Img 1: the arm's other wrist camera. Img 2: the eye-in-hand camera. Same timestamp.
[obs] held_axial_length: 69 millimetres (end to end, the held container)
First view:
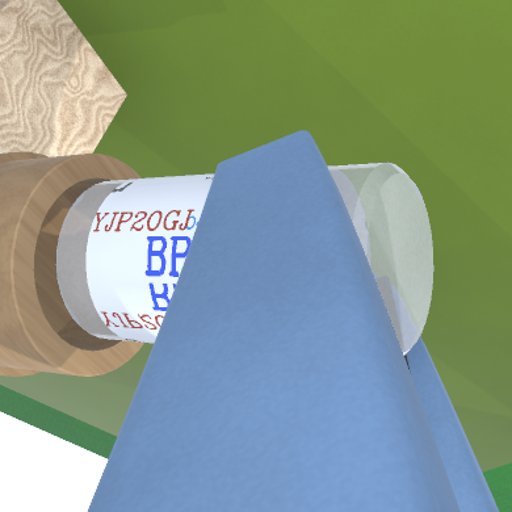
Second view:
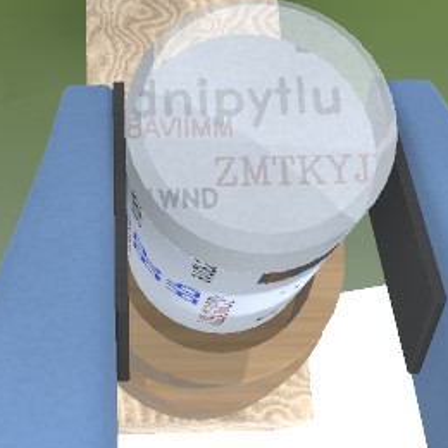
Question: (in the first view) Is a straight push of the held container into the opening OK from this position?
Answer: Yes. It's lined up and straight, so guide it straight in.
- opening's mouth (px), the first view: (100, 263)
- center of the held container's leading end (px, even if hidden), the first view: (109, 259)
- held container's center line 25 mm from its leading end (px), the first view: (198, 260)
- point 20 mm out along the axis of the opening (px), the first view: (170, 264)
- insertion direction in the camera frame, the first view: [-0.84, 0.04, 0.54]
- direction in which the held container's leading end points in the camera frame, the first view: [-0.84, 0.04, 0.54]
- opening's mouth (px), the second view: (216, 249)
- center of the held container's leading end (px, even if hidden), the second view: (217, 240)
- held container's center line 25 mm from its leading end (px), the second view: (230, 206)
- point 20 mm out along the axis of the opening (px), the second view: (226, 223)
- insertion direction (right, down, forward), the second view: [-0.03, 0.39, 0.92]
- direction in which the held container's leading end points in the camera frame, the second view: [-0.03, 0.39, 0.92]
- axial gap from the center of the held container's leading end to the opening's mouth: 1.7 mm
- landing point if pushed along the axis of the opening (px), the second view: (216, 242)
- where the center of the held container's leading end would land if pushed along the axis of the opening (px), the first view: (103, 259)
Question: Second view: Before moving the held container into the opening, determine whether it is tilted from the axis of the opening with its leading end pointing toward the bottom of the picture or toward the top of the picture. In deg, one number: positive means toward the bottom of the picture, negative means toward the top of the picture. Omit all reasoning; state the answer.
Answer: -0.1
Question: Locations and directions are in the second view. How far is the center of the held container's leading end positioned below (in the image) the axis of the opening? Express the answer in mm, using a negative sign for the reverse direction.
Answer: -1.3
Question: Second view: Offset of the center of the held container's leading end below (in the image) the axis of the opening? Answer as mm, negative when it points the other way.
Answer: -1.3
